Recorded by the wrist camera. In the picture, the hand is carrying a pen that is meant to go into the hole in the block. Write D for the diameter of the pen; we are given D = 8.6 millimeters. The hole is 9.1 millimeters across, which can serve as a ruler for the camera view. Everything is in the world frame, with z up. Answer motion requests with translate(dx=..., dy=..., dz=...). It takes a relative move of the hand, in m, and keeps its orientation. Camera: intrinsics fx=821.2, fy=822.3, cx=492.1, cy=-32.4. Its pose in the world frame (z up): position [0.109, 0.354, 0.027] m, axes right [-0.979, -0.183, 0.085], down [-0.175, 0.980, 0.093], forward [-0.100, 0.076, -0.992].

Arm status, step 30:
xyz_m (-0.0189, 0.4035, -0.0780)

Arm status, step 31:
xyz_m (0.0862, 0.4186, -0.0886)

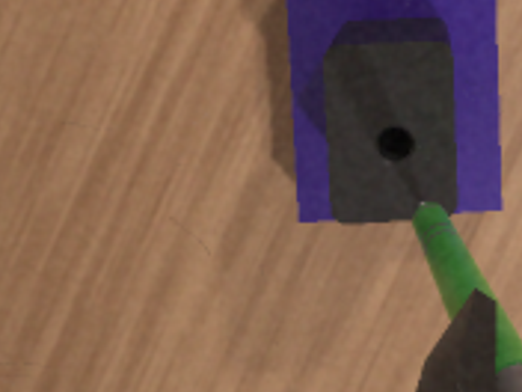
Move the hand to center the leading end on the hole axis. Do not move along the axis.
translate(dx=0.0097, dy=-0.0142, dz=0.0000)

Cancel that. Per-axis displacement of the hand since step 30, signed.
(0.1051, 0.0151, -0.0106)
